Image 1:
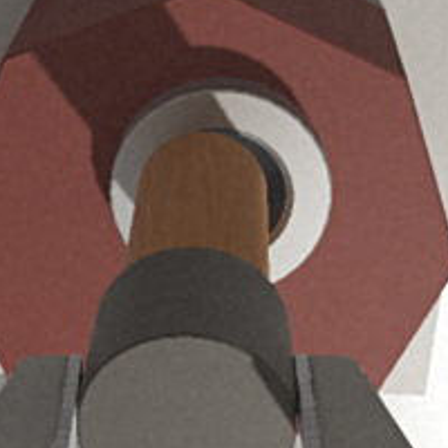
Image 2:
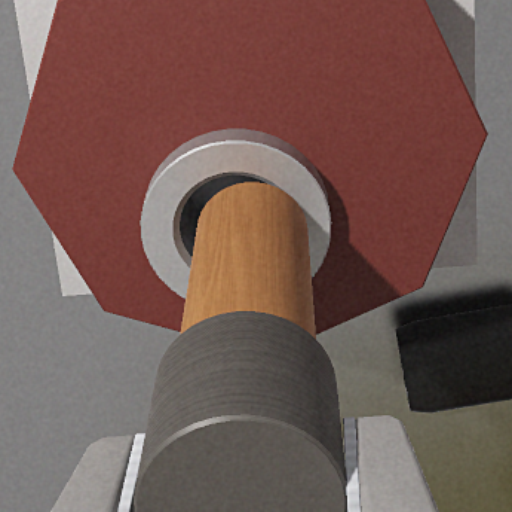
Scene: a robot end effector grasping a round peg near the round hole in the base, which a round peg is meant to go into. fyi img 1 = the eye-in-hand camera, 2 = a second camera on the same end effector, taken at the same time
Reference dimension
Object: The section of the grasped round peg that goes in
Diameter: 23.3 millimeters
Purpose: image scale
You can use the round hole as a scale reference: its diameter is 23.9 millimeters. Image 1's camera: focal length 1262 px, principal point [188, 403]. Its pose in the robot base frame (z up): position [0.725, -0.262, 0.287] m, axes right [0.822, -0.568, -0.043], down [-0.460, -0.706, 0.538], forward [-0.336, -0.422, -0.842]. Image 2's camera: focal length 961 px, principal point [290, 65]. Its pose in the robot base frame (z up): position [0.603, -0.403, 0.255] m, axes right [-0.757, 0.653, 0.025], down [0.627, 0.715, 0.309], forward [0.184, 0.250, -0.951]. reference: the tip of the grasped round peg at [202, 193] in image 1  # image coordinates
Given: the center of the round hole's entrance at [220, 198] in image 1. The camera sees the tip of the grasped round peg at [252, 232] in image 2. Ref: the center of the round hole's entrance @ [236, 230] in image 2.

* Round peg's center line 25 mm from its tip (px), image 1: [197, 254]
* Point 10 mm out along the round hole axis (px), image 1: [219, 221]
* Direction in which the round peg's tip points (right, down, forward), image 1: [0.04, -0.54, 0.84]
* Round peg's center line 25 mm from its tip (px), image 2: [249, 297]
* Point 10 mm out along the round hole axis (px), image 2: [234, 253]
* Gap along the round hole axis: 0.2 mm
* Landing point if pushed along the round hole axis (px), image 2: [252, 232]
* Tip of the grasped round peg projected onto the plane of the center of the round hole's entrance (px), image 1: [202, 192]
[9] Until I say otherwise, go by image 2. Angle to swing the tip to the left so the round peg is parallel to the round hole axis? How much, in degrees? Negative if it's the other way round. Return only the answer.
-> 0
